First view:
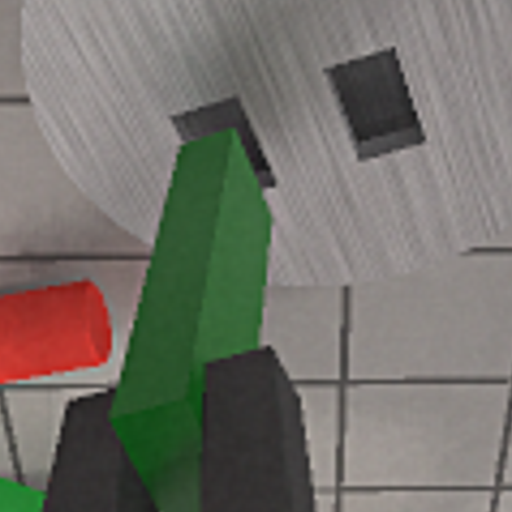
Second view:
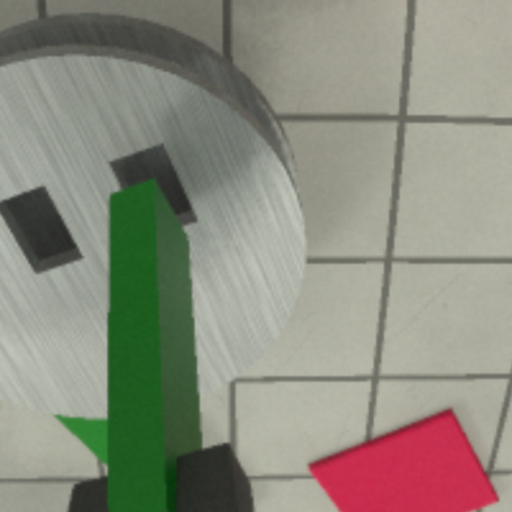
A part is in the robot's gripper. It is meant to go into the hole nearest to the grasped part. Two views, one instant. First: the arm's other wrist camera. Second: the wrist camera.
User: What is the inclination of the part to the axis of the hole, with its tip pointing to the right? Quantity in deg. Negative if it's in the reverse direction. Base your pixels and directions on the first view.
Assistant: 4
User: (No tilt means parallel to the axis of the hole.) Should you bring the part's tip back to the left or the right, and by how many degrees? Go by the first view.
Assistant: The left, 4°
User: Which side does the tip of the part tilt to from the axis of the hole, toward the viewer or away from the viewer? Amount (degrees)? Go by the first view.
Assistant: 11 deg away
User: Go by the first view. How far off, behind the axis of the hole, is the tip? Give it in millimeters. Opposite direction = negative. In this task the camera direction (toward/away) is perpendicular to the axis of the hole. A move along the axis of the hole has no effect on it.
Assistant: -0.4
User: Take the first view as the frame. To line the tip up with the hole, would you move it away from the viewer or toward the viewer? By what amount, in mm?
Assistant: 0.4 mm away
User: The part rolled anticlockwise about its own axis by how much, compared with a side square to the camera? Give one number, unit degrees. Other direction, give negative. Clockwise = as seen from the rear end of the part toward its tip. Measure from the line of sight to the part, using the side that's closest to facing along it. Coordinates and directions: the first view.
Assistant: 31
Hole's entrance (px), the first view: (225, 151)
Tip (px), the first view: (227, 181)
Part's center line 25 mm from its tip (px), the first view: (211, 270)
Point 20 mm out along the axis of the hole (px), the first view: (222, 239)
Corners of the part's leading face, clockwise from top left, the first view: (179, 144), (234, 127), (272, 217), (220, 233)
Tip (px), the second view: (149, 216)
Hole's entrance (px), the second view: (154, 192)
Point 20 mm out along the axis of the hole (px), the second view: (148, 254)
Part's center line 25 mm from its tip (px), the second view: (153, 324)
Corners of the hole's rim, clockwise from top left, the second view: (108, 162), (162, 143), (198, 221), (146, 238)
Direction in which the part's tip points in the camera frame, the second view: [-0.06, -0.81, 0.58]
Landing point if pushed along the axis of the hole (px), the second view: (152, 193)
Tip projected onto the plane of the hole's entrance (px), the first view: (227, 150)
